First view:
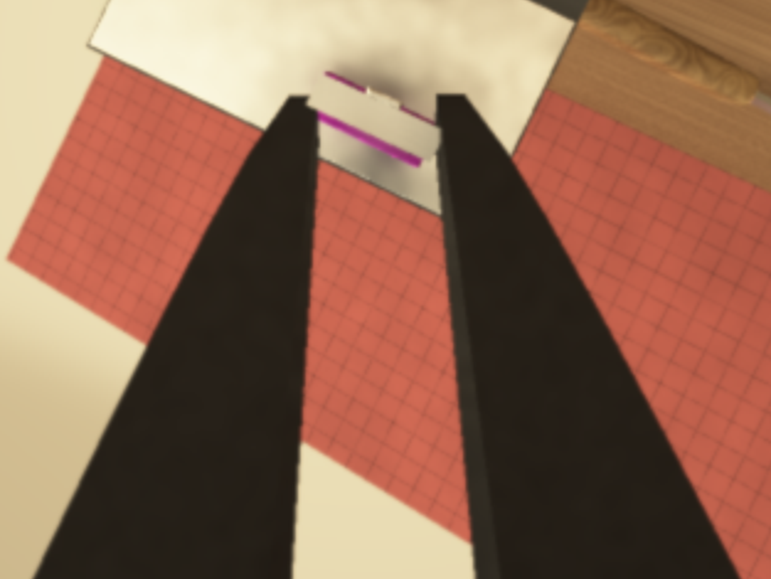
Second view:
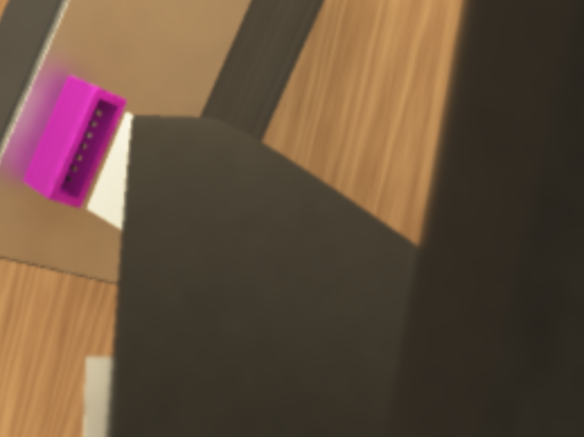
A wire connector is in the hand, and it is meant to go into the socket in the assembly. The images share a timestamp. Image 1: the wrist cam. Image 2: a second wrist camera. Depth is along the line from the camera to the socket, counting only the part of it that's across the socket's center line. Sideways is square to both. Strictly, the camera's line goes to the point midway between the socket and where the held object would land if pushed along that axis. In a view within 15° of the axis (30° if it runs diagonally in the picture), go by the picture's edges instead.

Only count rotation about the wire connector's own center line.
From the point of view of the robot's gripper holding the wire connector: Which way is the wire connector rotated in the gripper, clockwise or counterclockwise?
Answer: Clockwise
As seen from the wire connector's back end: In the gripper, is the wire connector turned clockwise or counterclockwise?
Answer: Clockwise
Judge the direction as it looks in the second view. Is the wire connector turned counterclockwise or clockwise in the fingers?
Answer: Clockwise
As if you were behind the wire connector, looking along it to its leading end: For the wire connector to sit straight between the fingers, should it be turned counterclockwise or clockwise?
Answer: Counterclockwise
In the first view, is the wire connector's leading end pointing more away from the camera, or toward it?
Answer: Away
